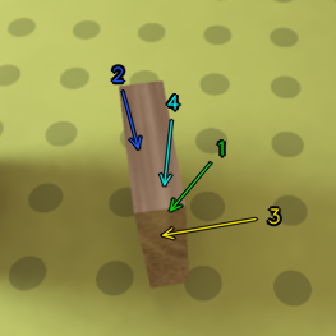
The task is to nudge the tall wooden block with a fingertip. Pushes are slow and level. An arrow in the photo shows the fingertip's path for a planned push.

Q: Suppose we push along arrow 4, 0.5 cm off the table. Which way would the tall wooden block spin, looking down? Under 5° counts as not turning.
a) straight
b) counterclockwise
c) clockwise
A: a
